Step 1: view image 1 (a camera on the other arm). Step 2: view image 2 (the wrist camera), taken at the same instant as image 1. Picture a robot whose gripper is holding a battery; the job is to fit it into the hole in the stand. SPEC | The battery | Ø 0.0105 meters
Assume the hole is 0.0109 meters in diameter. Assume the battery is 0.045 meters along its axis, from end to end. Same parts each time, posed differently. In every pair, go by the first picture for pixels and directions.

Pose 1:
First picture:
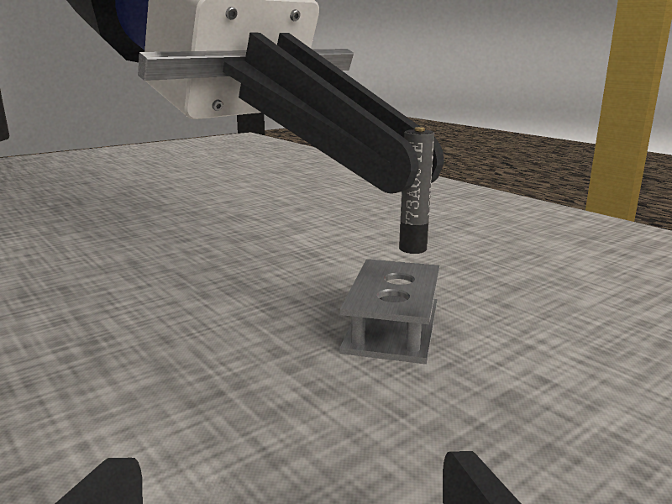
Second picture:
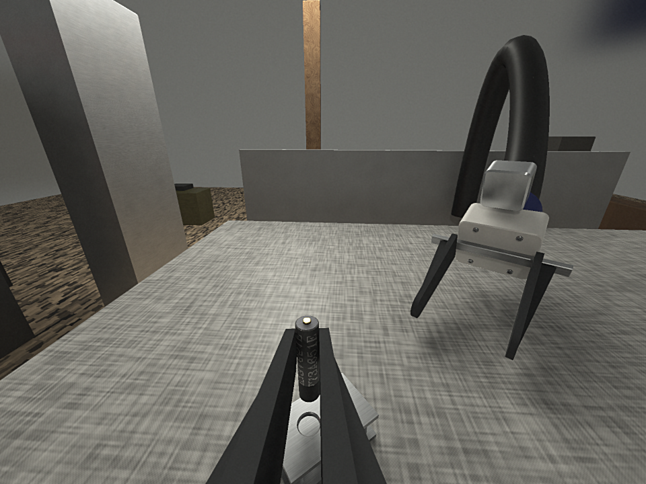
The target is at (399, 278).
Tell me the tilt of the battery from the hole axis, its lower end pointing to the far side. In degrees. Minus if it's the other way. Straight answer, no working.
0

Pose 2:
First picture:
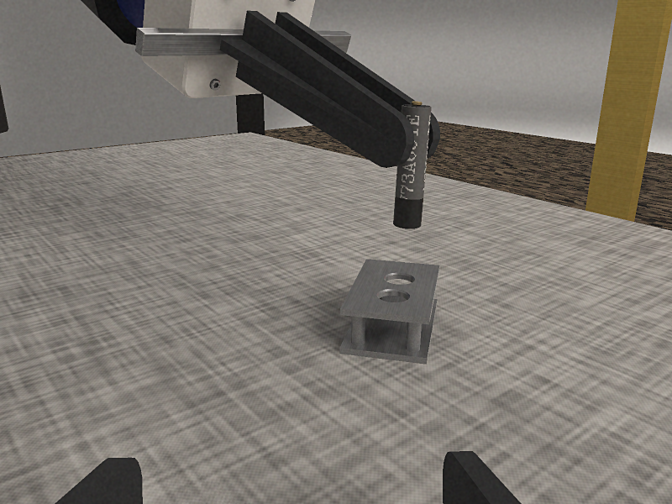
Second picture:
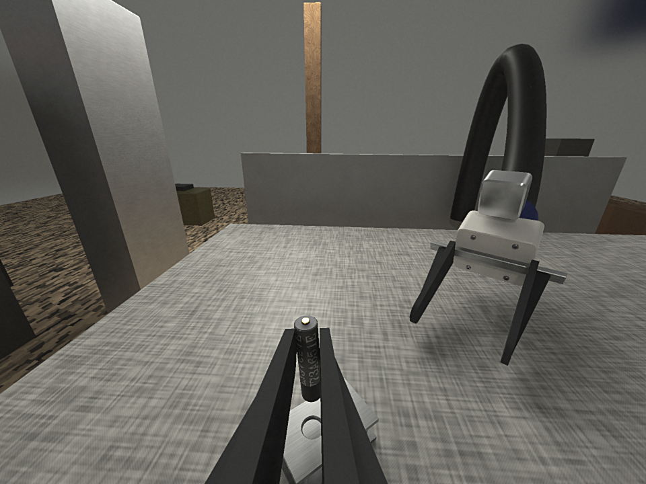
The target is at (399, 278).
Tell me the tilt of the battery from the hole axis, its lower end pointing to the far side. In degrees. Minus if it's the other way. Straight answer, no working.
-2

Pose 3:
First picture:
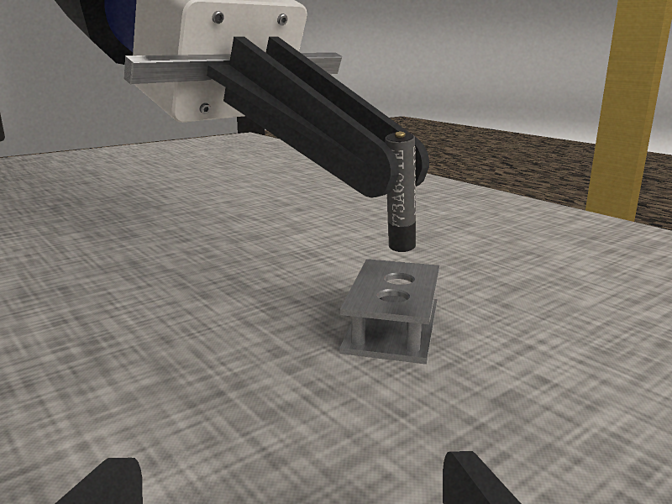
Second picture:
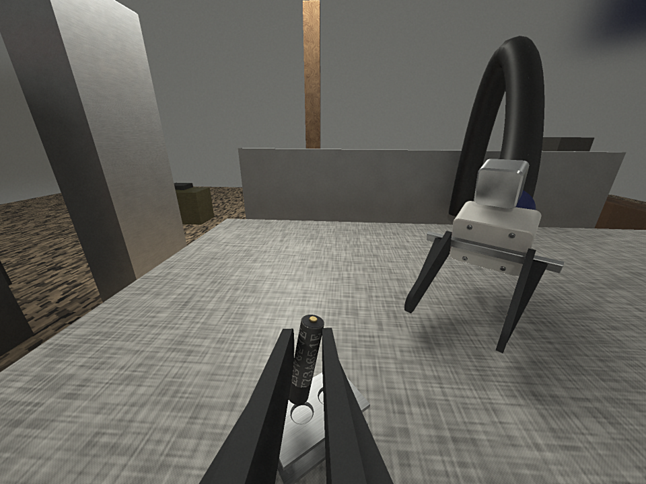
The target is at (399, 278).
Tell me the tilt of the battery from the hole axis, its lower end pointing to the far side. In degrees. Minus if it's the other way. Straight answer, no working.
+11

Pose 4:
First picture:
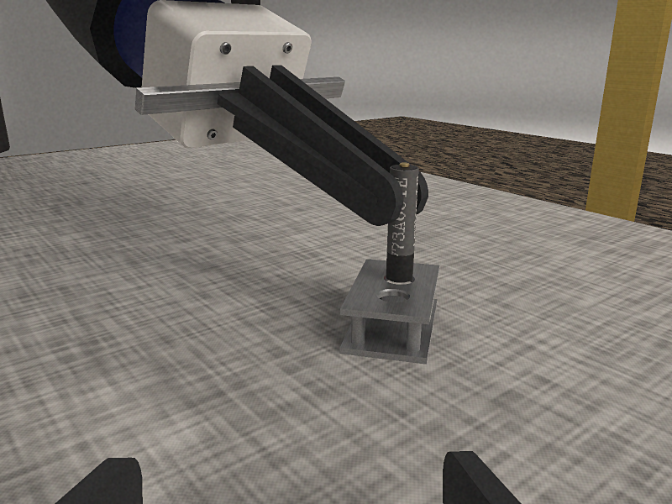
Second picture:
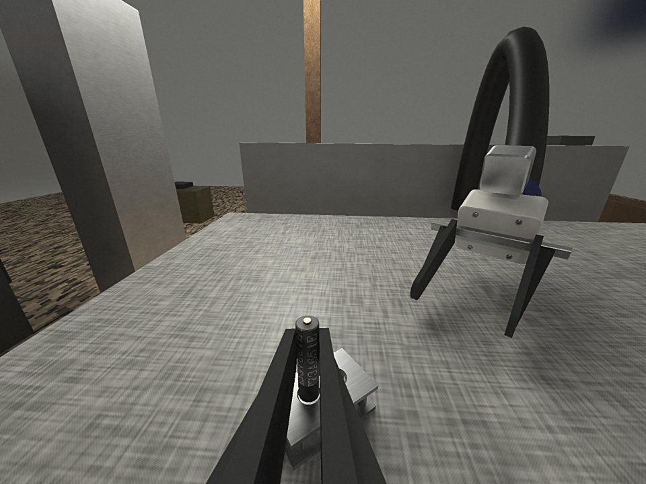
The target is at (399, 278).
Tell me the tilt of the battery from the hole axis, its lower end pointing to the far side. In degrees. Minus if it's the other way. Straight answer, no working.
0

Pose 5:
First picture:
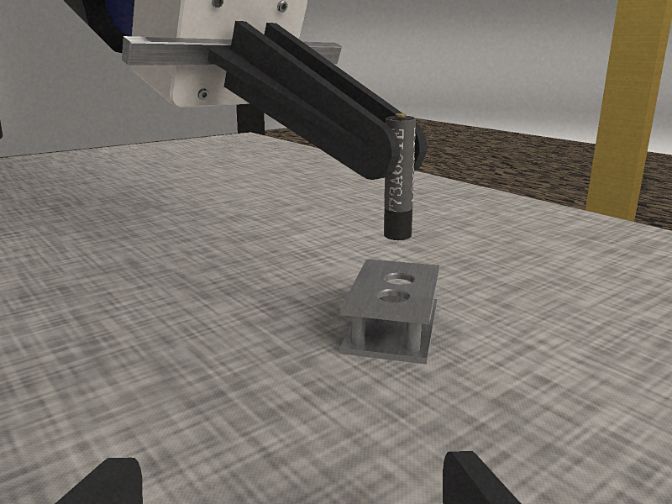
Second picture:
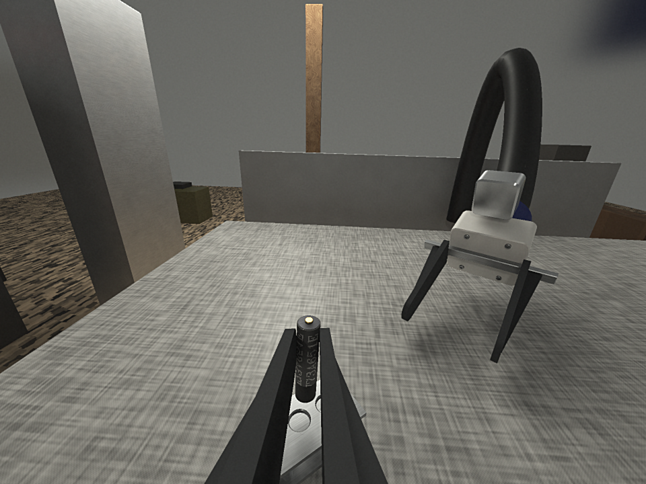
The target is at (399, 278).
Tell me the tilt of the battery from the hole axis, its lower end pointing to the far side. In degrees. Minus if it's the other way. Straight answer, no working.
+2

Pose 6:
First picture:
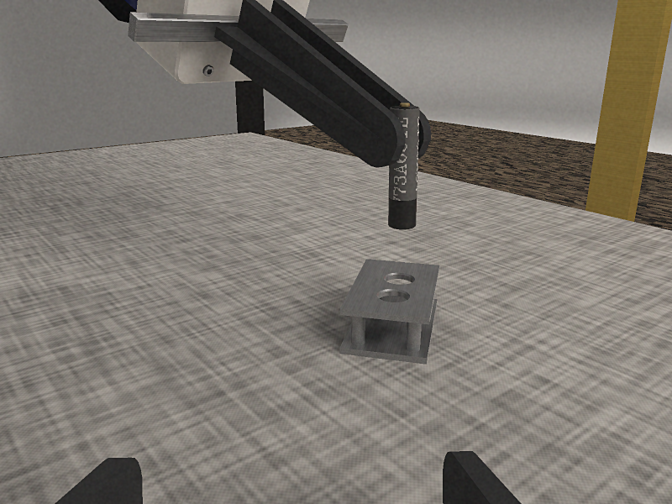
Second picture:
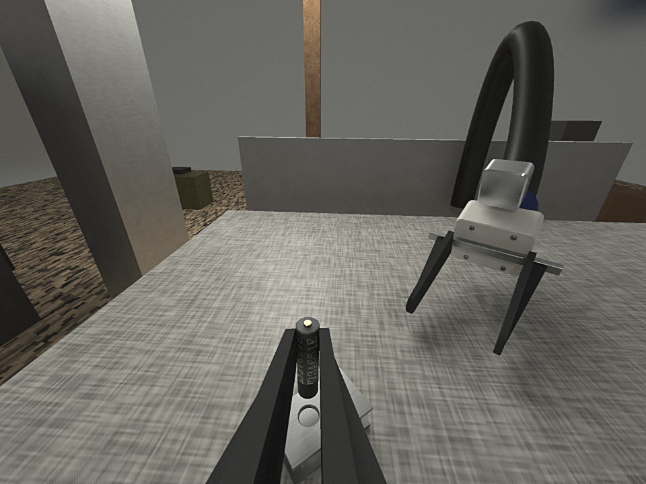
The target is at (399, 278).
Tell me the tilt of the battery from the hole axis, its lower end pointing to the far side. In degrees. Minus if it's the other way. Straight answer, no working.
0
